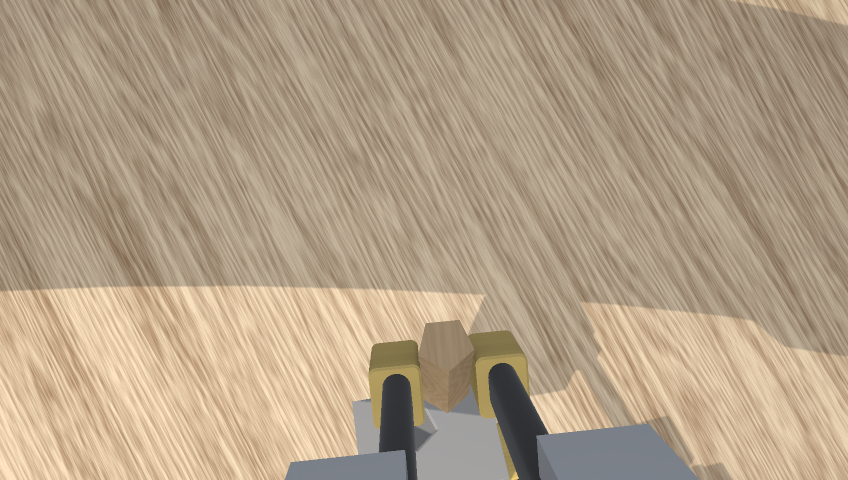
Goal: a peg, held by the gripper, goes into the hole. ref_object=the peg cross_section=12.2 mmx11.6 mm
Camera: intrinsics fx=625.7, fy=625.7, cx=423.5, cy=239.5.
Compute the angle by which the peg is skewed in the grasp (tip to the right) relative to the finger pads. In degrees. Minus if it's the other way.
0
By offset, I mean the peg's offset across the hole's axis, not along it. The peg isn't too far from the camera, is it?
Yes, it is.
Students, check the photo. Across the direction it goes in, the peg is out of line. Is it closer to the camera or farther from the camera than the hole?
Farther
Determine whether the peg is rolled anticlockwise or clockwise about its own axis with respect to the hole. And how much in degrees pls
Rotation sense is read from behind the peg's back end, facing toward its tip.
clockwise, 5°
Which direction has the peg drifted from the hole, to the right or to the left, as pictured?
It has drifted to the right.
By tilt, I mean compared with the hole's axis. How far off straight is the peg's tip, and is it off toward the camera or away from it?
2°, away from the camera
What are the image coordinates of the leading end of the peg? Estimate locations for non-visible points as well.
(444, 388)
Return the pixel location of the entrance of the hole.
(413, 426)
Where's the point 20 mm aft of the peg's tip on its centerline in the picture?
(445, 362)
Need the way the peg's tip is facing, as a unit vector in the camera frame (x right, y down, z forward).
[0.02, 0.51, 0.86]
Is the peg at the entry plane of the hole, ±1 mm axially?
no
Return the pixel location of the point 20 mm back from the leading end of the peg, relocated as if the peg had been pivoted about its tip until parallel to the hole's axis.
(444, 359)
